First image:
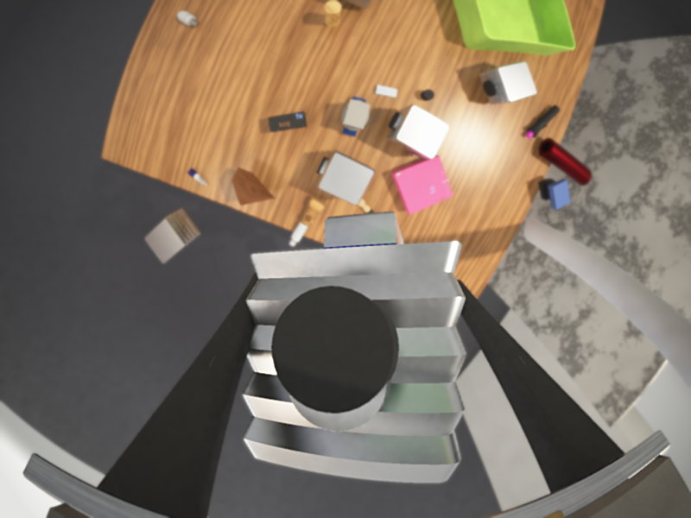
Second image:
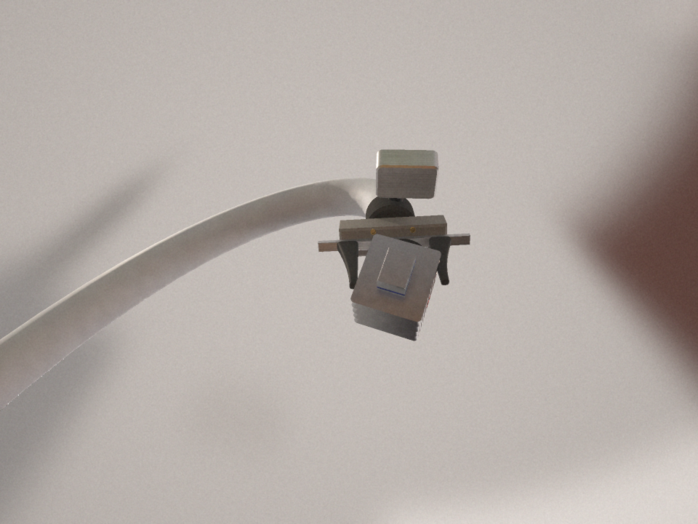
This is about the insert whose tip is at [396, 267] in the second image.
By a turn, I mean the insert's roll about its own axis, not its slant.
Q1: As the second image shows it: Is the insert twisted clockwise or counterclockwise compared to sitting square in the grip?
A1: clockwise
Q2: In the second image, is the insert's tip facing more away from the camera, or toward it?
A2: toward
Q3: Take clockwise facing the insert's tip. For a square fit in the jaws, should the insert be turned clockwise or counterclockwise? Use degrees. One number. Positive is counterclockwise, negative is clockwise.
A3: 20
